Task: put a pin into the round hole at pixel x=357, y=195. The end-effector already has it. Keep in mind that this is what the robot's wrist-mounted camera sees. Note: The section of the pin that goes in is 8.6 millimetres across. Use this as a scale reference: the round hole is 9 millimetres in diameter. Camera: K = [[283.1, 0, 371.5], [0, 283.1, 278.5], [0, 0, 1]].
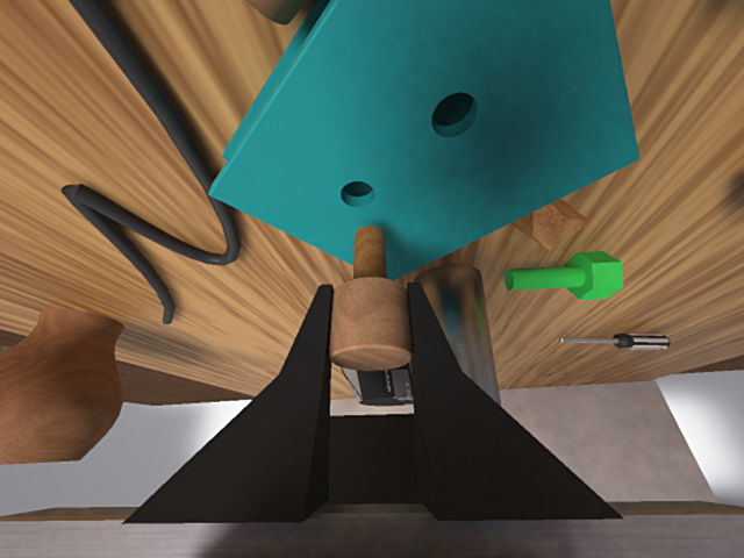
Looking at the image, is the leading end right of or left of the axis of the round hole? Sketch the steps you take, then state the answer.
Leading end at (369, 236), round hole at (357, 195)
Gap along the axis ≈ 5.5 mm
Pushed straight in, it lands at (369, 221)
Its miss has a component of 10.8 px right
Scale that way ≈ 3.62 px/mm
Offset = 10.8 / 3.62 = 3.0 mm
Answer: Right
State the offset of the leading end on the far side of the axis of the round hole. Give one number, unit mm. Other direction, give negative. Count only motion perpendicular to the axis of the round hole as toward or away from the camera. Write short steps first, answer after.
Leading end at (369, 236), round hole at (357, 195)
Gap along the axis ≈ 5.5 mm
Pushed straight in, it lands at (369, 221)
Its miss has a component of 26.4 px away from the camera
Scale that way ≈ 2.6 px/mm
Offset = 26.4 / 2.6 = 10.2 mm
Answer: 10.2
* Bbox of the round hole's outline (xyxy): [340, 181, 374, 207]
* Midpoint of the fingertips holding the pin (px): (370, 288)
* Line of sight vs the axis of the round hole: 43°
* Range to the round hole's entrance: 7.7 cm
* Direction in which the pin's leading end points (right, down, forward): [-0.01, -0.85, 0.53]
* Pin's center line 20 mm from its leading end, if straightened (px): (372, 300)
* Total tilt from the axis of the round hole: 2°
